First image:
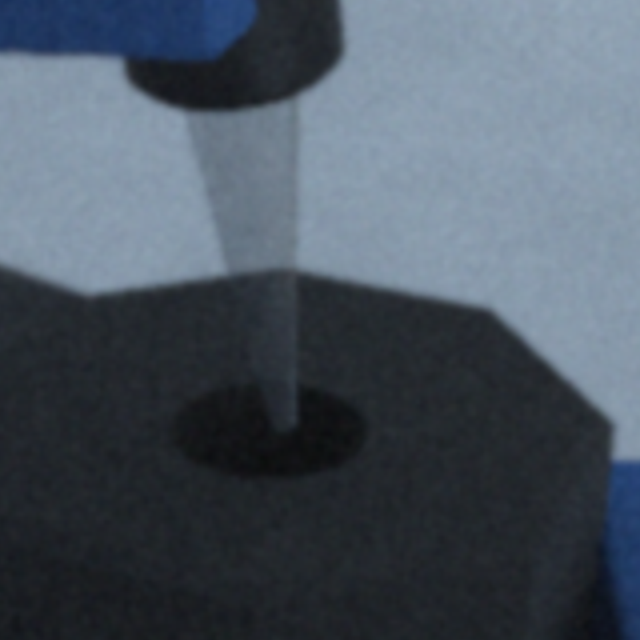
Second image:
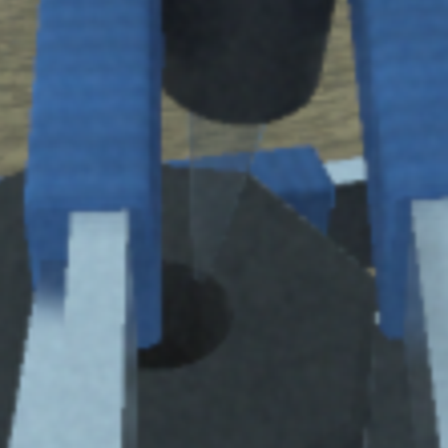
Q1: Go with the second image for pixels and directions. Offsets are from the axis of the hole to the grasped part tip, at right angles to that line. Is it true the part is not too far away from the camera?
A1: No
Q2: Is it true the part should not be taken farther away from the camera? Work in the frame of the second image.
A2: Yes
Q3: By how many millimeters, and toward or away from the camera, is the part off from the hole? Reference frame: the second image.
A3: 2 mm away from the camera.
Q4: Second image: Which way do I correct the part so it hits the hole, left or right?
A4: left
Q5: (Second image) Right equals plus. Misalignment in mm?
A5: 4 mm
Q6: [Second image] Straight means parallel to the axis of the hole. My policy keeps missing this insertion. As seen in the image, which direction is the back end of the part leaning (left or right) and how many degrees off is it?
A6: Right, 6 degrees
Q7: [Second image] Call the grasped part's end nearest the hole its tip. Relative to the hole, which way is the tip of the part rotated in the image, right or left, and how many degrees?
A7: Left, 6 degrees
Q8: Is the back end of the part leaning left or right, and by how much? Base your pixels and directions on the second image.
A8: Right, 6°
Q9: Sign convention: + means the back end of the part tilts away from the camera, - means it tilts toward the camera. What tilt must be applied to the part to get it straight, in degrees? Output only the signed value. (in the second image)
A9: +6
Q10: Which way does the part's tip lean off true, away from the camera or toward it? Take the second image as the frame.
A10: Away
